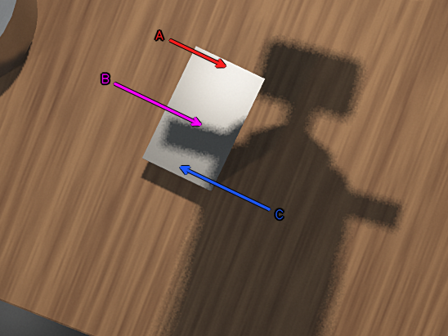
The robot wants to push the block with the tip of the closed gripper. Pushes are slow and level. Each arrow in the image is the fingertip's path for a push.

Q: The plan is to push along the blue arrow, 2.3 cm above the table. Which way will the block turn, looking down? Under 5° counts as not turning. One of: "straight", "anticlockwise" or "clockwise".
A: clockwise
